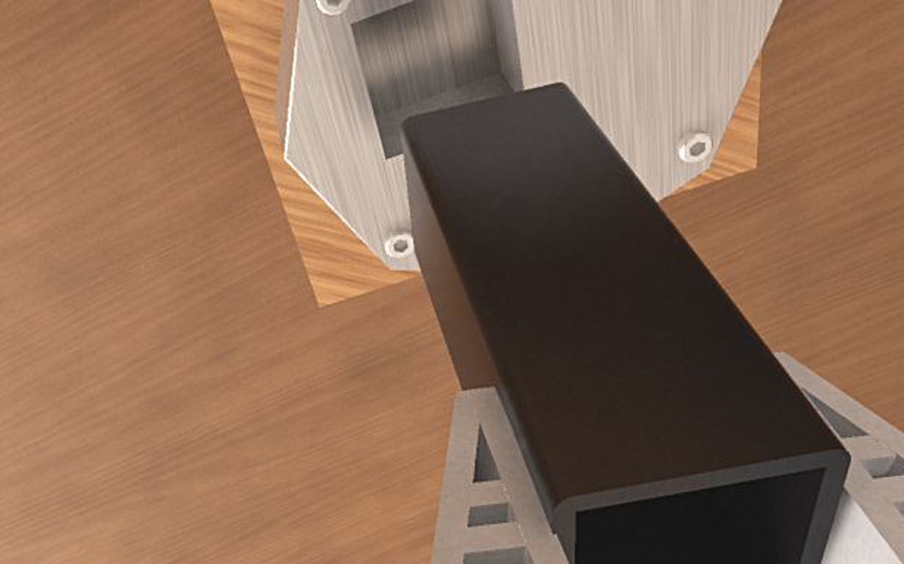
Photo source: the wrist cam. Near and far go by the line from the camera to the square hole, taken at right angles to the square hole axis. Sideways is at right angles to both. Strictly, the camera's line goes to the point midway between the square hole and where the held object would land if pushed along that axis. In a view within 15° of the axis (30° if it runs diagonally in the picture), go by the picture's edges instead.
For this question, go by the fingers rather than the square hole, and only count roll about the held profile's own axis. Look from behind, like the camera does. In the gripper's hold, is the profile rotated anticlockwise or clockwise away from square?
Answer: It's rotated anticlockwise by 7 degrees.
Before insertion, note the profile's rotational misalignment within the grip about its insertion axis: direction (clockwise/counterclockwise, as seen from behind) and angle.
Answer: Counterclockwise, 7°
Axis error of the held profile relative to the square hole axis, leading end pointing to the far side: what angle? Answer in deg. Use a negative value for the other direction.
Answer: 3
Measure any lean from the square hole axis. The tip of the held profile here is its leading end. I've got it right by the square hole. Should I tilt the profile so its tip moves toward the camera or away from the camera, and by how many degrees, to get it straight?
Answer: Tip toward the camera, 3°
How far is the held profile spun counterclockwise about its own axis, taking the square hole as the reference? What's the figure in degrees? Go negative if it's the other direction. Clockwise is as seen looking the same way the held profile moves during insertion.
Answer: -7
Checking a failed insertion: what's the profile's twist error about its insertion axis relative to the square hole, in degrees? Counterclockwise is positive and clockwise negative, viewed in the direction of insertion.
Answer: -7°
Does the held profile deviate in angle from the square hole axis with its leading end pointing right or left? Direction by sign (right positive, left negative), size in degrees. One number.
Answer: 0
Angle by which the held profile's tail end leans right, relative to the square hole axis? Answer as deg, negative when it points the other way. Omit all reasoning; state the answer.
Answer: 0
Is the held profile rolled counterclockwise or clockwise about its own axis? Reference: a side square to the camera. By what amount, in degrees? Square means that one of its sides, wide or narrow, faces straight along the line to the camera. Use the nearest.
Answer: 20 degrees clockwise
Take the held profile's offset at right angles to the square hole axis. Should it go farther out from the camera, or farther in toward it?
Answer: Farther in toward the camera, 8.3 mm.
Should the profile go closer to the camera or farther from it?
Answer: Closer
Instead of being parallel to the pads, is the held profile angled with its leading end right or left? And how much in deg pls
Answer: 1 degree right
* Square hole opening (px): (442, 69)
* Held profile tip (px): (487, 176)
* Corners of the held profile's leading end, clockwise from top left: (399, 118), (570, 79), (568, 228), (415, 261)
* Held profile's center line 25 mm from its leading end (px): (523, 245)
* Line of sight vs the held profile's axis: 31 degrees
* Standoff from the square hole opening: 29.6 mm
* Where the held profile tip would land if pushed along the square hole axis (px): (451, 106)
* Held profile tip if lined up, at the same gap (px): (478, 137)
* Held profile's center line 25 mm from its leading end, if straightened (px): (525, 249)
